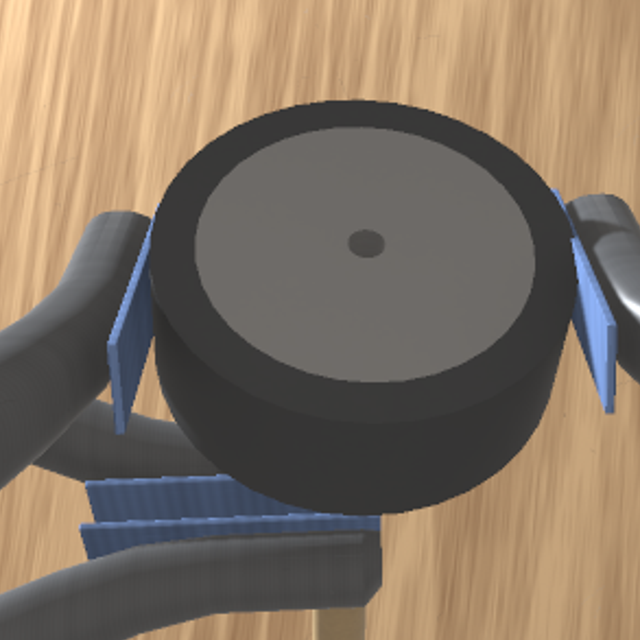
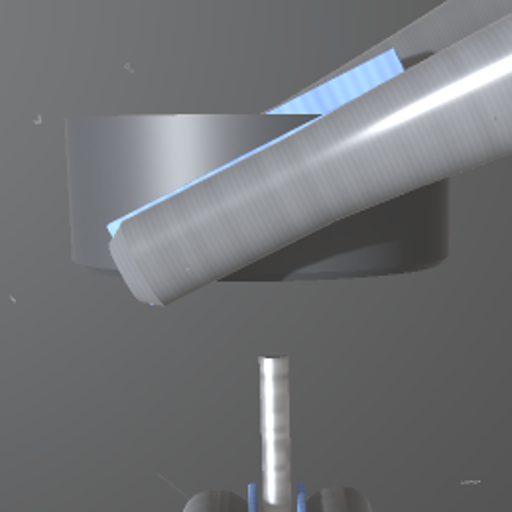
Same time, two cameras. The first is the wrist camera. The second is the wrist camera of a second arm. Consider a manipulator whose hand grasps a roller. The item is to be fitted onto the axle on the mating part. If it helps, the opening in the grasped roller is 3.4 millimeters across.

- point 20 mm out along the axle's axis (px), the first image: (344, 282)

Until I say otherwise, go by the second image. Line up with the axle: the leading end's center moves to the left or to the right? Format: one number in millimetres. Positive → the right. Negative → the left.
0.8

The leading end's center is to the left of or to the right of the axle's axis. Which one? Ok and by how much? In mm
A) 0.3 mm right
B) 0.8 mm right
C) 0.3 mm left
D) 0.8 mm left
D

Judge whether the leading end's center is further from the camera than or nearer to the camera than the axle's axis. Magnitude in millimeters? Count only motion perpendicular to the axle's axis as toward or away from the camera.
further, 1.3 mm

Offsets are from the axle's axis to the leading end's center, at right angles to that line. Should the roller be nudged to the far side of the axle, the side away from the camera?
No
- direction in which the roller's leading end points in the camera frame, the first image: [-0.09, 0.72, 0.68]

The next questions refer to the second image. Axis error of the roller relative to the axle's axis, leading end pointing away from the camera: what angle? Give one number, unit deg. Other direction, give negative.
-3
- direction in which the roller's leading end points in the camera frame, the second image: [0.01, 0.98, 0.21]
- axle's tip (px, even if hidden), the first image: (342, 410)
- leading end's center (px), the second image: (263, 262)
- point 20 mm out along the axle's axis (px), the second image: (269, 163)
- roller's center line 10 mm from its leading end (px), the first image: (363, 278)
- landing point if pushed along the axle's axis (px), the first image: (354, 403)
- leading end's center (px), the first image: (356, 344)
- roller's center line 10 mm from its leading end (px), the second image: (261, 165)
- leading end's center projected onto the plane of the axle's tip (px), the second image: (265, 352)
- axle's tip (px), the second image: (273, 355)
